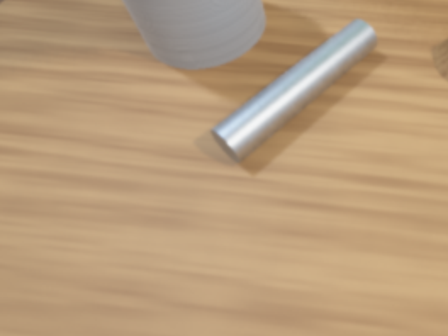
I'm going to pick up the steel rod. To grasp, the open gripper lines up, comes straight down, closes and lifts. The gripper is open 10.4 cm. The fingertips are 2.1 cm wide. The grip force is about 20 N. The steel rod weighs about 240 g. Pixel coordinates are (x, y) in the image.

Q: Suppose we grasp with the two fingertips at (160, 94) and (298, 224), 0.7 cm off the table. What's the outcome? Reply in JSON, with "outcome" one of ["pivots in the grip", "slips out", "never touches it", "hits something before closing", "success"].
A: {"outcome": "success"}
